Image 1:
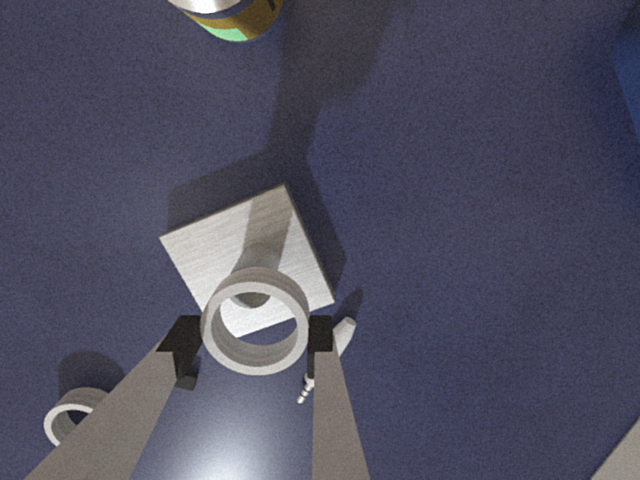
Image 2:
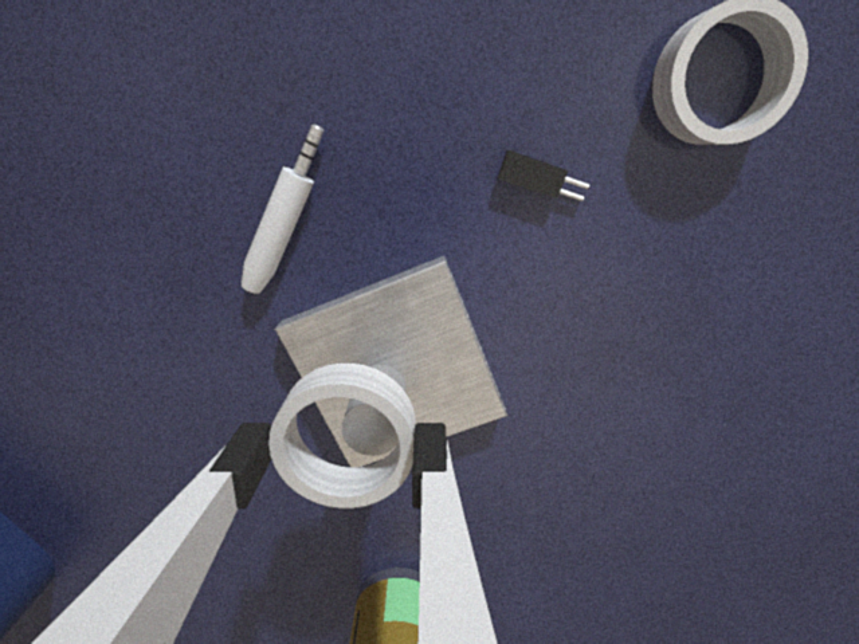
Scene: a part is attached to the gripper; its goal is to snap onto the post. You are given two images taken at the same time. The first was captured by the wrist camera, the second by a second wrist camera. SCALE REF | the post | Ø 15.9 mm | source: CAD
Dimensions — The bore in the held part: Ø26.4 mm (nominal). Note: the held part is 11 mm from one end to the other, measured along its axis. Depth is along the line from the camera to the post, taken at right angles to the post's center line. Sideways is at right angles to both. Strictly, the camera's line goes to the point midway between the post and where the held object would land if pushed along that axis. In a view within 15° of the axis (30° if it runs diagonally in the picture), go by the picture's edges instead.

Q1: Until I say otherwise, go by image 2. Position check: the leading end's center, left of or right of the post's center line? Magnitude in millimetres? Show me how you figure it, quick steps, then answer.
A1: Leading end at (349, 423), post at (371, 430)
Gap along the axis ≈ 5.8 mm
Pushed straight on, it lands at (353, 411)
Its miss has a component of 22.5 px left
Scale that way ≈ 3.84 px/mm
Offset = 22.5 / 3.84 = 5.9 mm
Answer: 5.9 mm left
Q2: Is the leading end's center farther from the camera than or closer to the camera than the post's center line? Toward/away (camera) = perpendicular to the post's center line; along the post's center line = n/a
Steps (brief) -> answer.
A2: Image 2: leading end at (349, 423), post at (371, 430)
Image 1: leading end at (260, 311), post at (248, 288)
Let g be the gap along the axis, d the offset away from image 2's camera, and s the offset to the right in image 2
s ≈ -5.8 mm
In image 2 it looks -0.7 mm out along the axis: 0.54 g + 0.84 d + 0.03 s = -0.7
In image 1 it looks 5.8 mm out along the axis: 0.49 g - 0.86 d + 0.13 s = 5.8
Solving: g = 5.8 mm, d = -4.3 mm
Answer: Closer
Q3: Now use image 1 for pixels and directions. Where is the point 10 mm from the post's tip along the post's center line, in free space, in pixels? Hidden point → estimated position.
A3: (242, 303)
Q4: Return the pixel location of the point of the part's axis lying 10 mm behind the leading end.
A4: (255, 329)
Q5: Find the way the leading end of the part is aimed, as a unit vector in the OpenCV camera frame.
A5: [0.00, -0.33, 0.94]
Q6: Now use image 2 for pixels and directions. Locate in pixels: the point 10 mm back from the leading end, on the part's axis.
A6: (342, 446)
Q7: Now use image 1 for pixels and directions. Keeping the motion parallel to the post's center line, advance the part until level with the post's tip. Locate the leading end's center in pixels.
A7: (263, 303)
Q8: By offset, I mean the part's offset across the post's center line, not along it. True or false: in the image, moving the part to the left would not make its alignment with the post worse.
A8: True
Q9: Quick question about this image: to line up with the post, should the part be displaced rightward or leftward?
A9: It should be displaced leftward.
